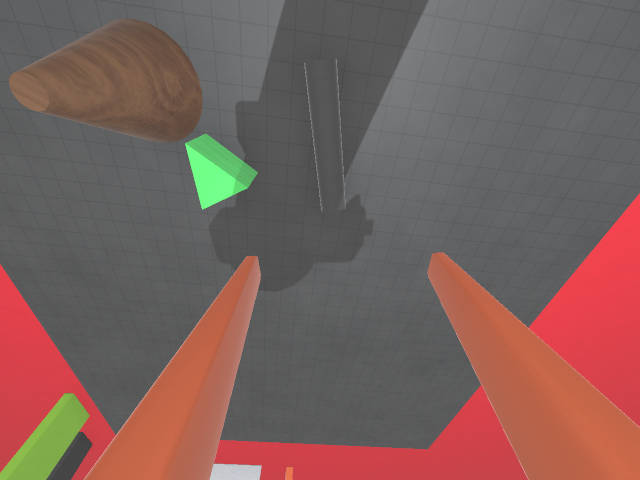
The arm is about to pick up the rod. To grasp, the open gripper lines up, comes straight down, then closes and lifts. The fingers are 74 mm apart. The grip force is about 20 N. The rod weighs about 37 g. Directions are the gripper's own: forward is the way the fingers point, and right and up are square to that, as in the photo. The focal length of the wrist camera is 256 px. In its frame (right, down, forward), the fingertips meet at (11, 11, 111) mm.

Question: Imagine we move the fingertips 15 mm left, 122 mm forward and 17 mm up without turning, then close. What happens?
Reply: It's held firmly, and lifts cleanly.

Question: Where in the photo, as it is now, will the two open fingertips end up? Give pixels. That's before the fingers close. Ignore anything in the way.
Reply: (267, 156) and (359, 154)

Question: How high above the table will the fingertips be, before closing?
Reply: 10 mm

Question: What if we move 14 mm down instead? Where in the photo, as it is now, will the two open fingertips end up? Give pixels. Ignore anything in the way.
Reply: (263, 289) and (423, 287)

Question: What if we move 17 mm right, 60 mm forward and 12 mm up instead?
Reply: (303, 188) and (425, 186)

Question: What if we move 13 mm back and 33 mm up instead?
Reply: (236, 210) and (466, 206)

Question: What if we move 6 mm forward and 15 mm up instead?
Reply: (257, 229) and (431, 226)

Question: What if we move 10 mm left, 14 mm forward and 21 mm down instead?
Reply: (250, 281) and (391, 279)

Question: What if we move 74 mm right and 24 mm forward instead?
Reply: (413, 235) and (557, 232)

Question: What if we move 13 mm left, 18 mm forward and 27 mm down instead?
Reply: (248, 284) and (383, 282)

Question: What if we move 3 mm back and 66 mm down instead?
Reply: (274, 363) and (406, 361)
